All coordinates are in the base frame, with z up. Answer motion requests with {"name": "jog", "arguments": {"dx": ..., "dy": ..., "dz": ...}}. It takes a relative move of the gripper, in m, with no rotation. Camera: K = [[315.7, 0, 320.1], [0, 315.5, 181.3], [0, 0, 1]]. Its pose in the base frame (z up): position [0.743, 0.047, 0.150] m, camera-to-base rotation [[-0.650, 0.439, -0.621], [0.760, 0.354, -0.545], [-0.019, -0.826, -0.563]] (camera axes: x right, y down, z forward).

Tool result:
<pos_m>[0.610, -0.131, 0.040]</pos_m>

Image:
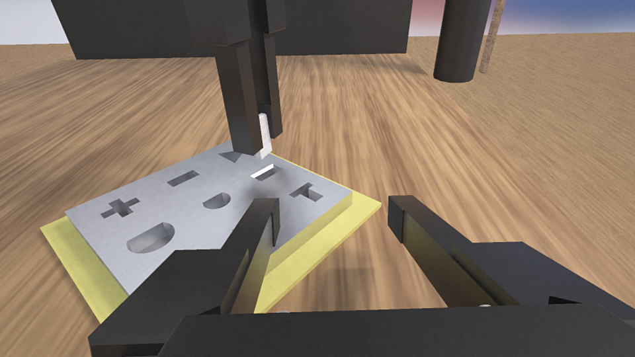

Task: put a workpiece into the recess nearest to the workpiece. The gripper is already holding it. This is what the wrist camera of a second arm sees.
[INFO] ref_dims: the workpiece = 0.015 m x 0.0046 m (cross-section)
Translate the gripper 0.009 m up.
{"name": "jog", "arguments": {"dx": 0.000, "dy": 0.000, "dz": 0.009}}
